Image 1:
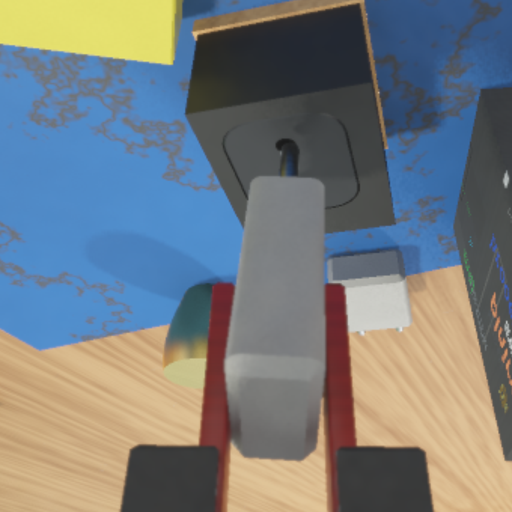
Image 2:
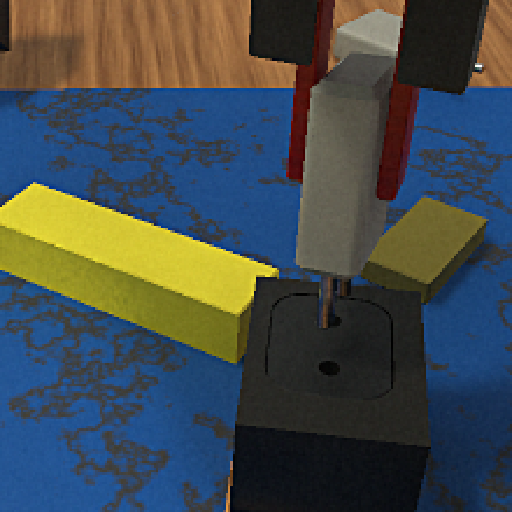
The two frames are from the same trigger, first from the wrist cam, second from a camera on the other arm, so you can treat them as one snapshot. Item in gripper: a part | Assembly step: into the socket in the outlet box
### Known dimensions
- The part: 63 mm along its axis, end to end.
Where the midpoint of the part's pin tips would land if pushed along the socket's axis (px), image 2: [330, 330]
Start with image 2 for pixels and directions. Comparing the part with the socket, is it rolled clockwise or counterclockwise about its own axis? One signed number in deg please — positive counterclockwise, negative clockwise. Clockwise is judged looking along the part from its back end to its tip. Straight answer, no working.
-14
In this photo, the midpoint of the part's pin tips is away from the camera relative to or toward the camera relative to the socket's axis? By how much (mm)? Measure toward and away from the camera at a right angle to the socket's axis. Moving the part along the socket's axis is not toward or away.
5 mm away
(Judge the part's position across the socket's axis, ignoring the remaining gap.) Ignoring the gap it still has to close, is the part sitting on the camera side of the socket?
No
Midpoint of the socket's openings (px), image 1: [294, 168]
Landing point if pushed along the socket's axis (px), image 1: [289, 156]
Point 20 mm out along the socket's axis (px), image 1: [294, 231]
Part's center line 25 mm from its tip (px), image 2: [343, 220]
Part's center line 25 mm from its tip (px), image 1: [284, 252]
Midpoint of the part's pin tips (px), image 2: [333, 309]
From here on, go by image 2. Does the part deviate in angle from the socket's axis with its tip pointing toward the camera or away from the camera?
Toward
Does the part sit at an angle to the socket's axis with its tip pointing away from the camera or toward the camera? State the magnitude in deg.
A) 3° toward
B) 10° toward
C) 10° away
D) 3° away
B
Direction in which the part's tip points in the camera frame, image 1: [0.05, -0.62, 0.78]
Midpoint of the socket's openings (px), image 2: [330, 343]
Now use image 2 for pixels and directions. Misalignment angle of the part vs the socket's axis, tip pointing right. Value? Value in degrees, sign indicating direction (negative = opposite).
1
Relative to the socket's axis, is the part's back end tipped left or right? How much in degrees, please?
1° left
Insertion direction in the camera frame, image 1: [0.00, -0.75, 0.66]
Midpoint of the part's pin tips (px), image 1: [289, 177]
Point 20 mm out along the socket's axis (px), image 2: [338, 282]
